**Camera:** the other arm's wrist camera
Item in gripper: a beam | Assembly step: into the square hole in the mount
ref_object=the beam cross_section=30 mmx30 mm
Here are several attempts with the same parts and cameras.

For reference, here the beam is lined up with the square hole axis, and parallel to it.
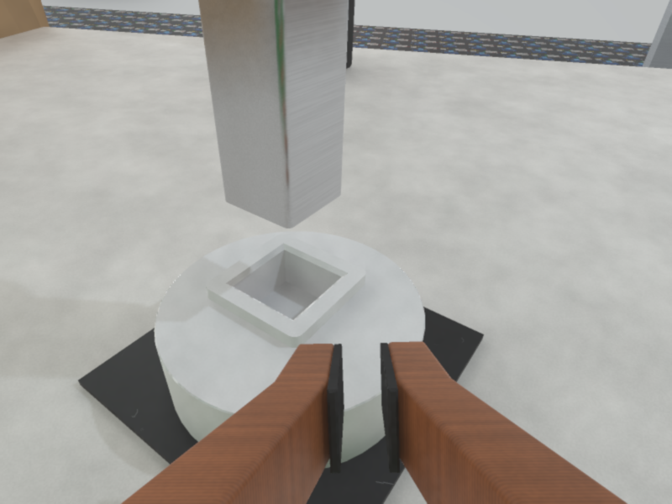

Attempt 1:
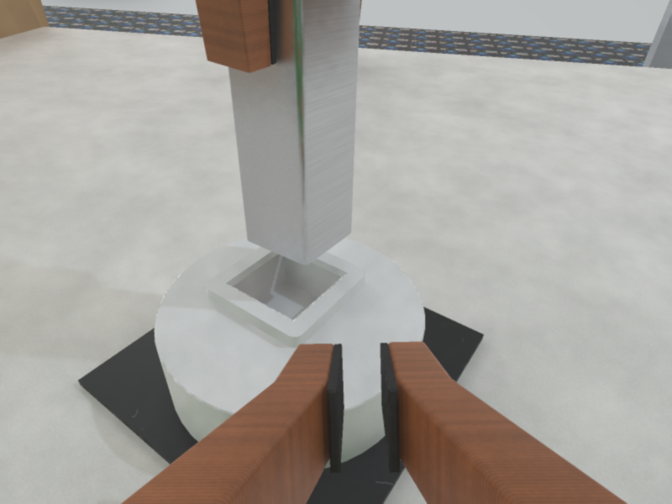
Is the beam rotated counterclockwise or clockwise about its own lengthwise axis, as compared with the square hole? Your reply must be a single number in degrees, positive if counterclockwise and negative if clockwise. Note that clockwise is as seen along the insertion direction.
0
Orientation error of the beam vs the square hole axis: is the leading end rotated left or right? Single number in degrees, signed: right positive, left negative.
1
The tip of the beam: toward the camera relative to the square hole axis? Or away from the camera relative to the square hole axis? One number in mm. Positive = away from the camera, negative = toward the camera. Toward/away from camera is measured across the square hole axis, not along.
5.0
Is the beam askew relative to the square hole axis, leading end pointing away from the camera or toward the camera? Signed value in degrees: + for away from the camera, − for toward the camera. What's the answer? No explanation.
-3
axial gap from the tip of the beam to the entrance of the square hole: 17.1 mm

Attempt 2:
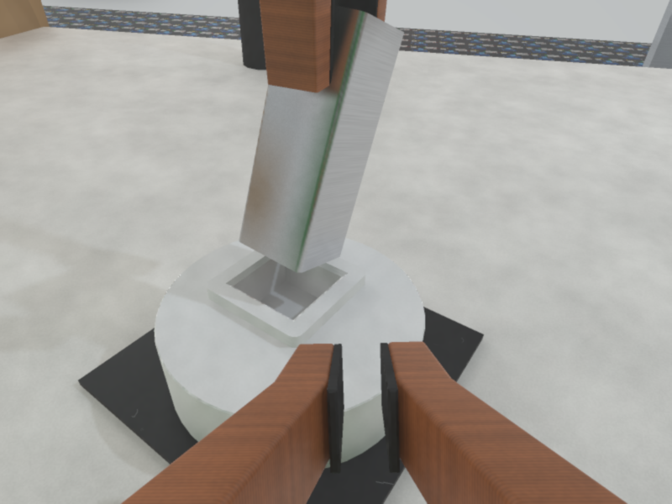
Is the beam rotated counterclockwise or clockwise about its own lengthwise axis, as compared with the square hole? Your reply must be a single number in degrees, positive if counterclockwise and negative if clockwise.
1
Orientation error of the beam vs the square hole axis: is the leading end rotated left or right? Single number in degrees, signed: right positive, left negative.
-14
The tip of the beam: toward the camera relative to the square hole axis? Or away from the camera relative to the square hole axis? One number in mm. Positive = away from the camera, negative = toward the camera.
2.9
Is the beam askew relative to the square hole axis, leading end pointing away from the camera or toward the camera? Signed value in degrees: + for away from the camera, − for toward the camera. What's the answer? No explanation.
-12
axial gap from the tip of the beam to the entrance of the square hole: 12.5 mm

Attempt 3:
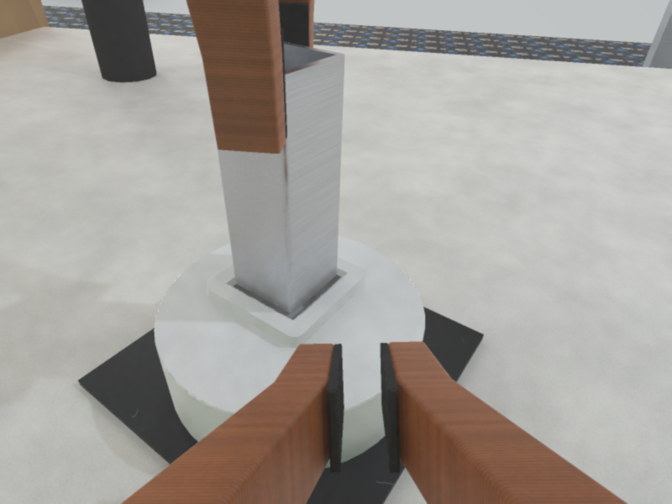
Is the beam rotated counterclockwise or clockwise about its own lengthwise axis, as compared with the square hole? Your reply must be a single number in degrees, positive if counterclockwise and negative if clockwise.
0
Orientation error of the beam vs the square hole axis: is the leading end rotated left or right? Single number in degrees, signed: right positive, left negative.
0
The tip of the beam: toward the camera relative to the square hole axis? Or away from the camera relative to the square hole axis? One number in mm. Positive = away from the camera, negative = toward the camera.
0.3
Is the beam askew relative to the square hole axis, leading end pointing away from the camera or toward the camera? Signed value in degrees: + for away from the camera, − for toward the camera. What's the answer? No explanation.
0
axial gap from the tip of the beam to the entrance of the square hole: 0.2 mm

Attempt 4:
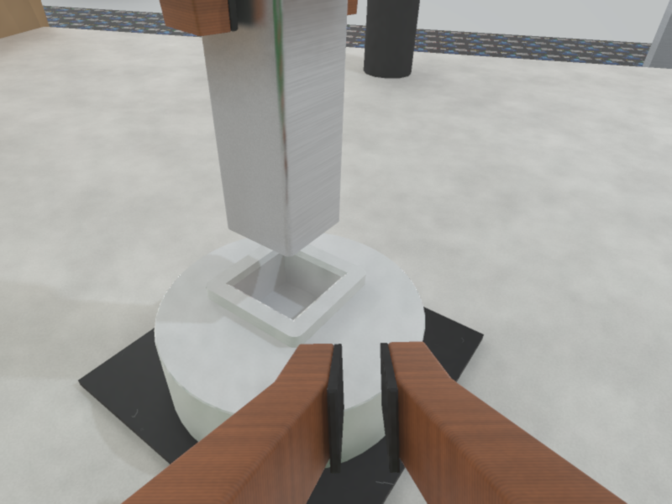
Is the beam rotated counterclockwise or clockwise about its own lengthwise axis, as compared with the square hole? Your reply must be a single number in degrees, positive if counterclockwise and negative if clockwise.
0
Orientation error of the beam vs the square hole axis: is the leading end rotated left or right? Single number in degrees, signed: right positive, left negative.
0
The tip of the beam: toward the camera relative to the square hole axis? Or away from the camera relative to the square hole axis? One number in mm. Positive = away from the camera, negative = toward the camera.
-0.4
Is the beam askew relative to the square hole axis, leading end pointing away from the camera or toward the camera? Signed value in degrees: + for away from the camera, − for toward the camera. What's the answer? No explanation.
0
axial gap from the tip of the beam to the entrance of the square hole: 26.3 mm

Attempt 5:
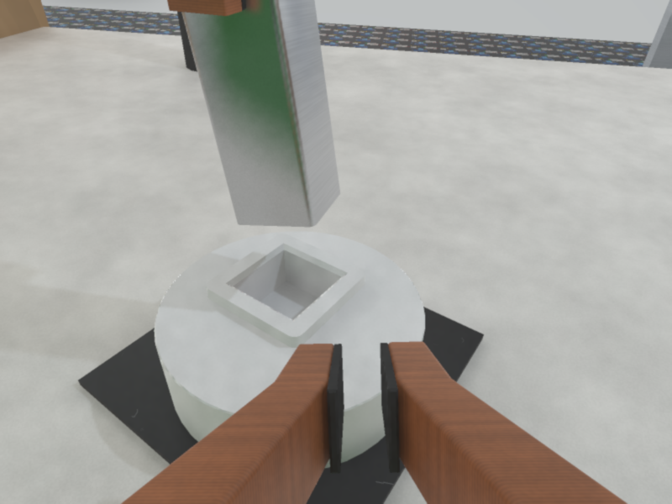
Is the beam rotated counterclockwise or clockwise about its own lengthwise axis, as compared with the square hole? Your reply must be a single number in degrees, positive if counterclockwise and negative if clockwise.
17
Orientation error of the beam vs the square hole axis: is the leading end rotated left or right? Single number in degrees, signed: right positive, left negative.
8
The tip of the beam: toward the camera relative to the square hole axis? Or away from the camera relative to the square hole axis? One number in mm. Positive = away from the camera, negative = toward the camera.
2.9
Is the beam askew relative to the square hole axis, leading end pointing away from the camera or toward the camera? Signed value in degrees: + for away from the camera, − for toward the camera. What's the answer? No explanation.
-8
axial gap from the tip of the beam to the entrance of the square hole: 31.0 mm

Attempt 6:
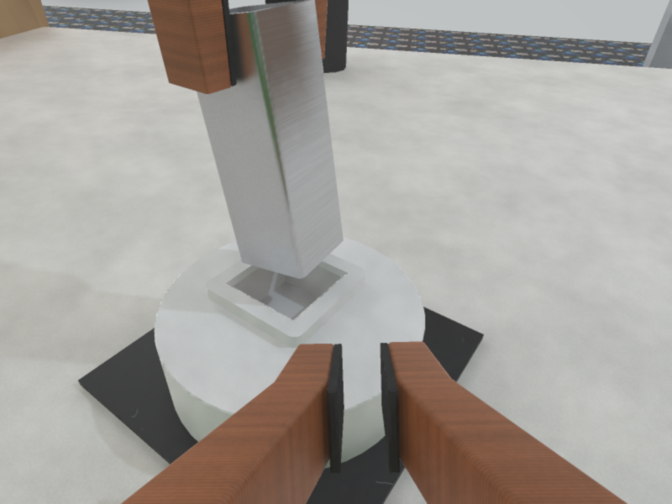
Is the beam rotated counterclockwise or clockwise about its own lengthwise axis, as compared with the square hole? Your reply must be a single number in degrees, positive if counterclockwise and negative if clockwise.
4
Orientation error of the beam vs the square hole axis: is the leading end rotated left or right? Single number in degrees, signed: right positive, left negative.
7
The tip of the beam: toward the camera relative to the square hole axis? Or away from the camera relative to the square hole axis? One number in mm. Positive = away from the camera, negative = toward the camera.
2.9
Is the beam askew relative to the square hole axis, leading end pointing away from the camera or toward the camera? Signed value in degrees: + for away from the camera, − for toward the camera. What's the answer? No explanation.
-5
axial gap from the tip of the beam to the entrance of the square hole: 11.7 mm

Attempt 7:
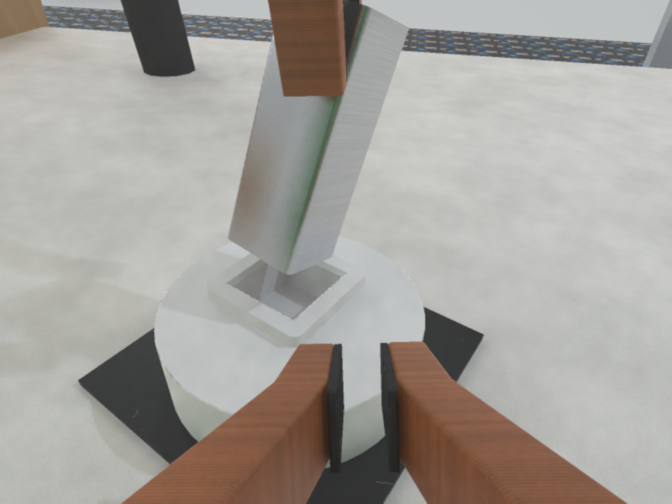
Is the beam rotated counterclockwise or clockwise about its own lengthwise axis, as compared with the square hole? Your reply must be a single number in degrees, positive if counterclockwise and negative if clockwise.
1
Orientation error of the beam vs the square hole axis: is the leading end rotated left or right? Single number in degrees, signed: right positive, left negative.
-17
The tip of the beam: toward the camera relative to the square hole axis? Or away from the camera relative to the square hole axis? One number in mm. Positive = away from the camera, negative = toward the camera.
-0.9
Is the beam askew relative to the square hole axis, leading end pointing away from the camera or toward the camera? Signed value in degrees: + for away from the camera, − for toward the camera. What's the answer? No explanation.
-9
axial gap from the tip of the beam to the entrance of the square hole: 16.1 mm
